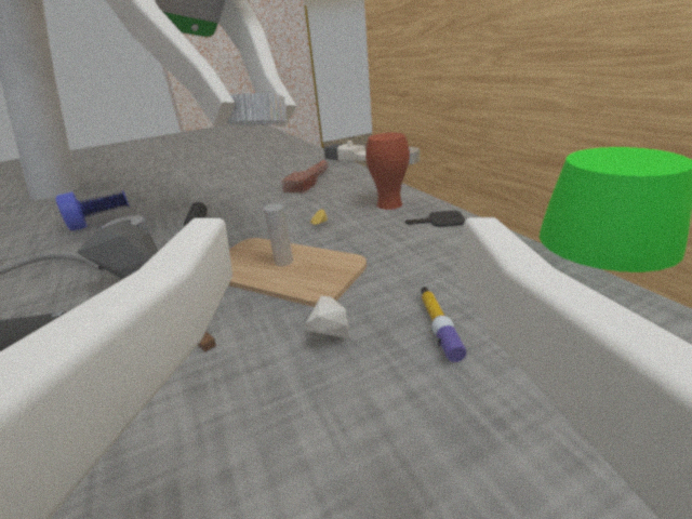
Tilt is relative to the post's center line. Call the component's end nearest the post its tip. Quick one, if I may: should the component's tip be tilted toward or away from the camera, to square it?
Away
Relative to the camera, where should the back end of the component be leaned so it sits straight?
Toward the camera
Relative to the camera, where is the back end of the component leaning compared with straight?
Away from the camera
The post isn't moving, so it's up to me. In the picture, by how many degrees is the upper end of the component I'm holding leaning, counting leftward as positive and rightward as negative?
-6.0°
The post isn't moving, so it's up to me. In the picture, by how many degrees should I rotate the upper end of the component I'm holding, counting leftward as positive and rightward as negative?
6.0°
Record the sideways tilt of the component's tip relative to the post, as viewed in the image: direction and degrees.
Left, 6.0°
